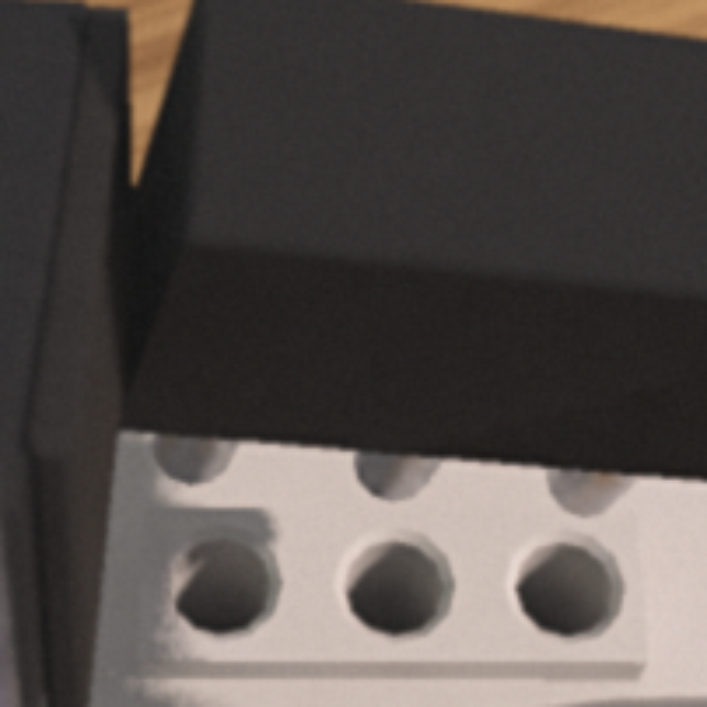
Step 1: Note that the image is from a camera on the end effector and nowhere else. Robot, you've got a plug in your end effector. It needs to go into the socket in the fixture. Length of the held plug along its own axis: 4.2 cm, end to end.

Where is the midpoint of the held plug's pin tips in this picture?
[391, 463]

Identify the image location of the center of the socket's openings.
[394, 584]

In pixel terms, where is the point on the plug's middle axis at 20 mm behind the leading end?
[481, 338]

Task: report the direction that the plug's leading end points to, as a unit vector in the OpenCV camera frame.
[-0.26, 0.45, 0.86]

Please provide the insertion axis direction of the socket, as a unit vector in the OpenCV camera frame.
[-0.11, 0.51, 0.85]

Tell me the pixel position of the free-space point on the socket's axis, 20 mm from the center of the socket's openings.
[424, 473]

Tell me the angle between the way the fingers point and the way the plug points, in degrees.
68.7

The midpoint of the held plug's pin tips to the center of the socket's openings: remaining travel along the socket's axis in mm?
23.8 mm

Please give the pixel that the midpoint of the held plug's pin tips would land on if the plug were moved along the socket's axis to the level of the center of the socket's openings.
[360, 597]

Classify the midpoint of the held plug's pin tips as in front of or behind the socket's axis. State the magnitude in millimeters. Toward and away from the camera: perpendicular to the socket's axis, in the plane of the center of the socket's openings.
1.6 mm in front

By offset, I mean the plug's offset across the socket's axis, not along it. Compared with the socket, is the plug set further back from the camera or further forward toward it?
Further forward

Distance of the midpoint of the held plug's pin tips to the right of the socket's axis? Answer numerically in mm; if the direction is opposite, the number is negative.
-2.1

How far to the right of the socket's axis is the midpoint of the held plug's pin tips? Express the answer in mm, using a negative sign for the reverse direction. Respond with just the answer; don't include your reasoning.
-2.1

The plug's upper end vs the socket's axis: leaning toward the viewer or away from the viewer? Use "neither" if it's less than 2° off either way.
neither

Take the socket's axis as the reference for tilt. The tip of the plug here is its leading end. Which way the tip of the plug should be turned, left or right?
It should be turned to the right.

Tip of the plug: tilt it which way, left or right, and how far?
8.9° to the right

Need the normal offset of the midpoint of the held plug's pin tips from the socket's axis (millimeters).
2.6
